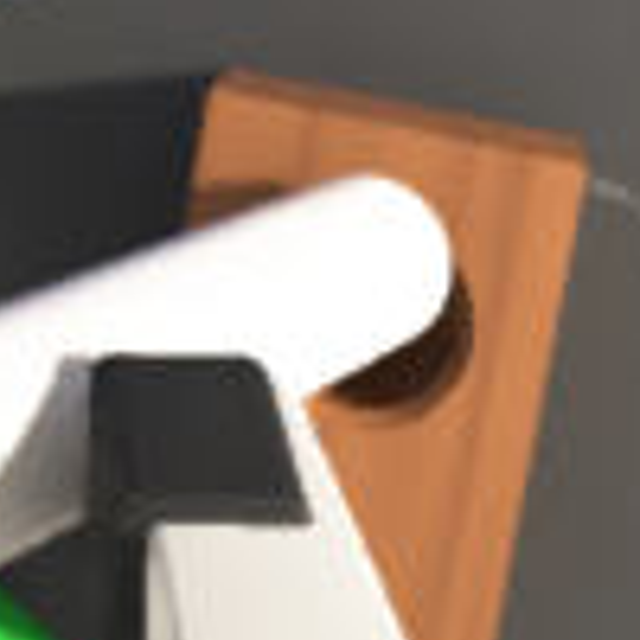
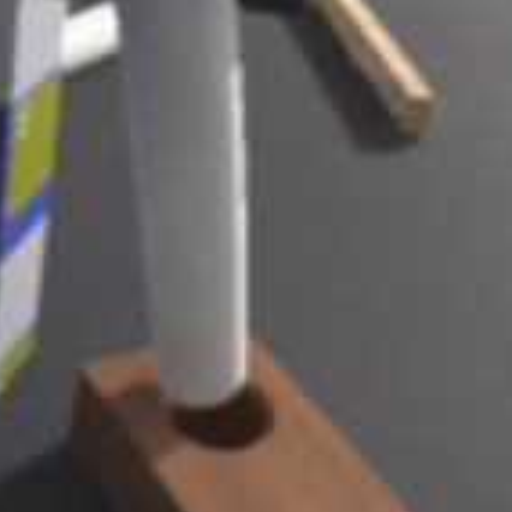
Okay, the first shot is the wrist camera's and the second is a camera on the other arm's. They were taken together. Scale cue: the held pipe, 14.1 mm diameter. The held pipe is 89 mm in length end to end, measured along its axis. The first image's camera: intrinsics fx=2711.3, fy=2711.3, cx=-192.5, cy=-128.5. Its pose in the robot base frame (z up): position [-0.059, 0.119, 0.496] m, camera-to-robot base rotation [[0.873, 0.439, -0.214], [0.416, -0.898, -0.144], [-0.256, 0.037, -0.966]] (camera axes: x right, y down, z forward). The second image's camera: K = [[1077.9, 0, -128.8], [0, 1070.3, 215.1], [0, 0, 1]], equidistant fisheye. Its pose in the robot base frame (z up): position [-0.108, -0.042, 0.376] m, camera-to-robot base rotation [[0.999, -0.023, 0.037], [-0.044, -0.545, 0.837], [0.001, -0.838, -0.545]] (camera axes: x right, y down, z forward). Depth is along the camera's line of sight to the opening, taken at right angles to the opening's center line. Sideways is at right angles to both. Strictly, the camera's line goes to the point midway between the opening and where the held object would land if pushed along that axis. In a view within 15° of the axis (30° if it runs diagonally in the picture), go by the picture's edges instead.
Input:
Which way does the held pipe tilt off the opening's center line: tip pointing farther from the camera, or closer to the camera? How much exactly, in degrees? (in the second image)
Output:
Farther, 13°
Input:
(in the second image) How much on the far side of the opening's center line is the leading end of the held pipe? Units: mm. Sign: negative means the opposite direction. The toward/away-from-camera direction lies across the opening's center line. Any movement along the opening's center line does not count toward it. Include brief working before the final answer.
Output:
Tip at (200,370), opening at (218,409)
Gap along the axis ≈ 3.5 mm
Pushed straight in, it lands at (196,387)
Its miss has a component of 16.1 px farther from the camera
Scale that way ≈ 4.19 px/mm
Offset = 16.1 / 4.19 = 3.8 mm
Final answer: 3.8
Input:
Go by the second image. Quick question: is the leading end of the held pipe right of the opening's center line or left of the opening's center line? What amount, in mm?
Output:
Left, 4.4 mm
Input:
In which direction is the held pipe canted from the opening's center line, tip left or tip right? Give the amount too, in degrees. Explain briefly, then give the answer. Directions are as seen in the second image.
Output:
Tip at (200,370)
50 mm back along its center line: (184,113)
If it were straight, that would be at (263,77)
The difference has a component of 67.4 px left
At about 7.84 px/mm, that's 67.4 / 7.84 = 8.6 mm
Its back end leans asin(8.6 / 50) = 10° that way, so its tip points right
Final answer: Right, 10°
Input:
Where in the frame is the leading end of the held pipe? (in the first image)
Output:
(363,260)
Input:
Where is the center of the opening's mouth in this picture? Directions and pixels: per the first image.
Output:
(362,321)
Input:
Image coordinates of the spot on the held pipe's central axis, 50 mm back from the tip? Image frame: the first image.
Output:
(105,380)
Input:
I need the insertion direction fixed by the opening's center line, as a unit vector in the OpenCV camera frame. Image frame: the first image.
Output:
[0.26, -0.04, 0.97]
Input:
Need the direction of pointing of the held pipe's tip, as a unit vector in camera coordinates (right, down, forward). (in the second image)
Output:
[0.25, 0.73, 0.64]
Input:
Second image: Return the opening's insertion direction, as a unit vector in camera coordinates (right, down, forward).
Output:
[0.00, 0.84, 0.55]
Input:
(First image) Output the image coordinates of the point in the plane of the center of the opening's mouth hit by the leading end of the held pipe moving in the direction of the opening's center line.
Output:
(366,253)
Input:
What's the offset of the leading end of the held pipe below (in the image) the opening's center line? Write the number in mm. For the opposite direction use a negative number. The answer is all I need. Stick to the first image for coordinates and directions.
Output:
-5.8
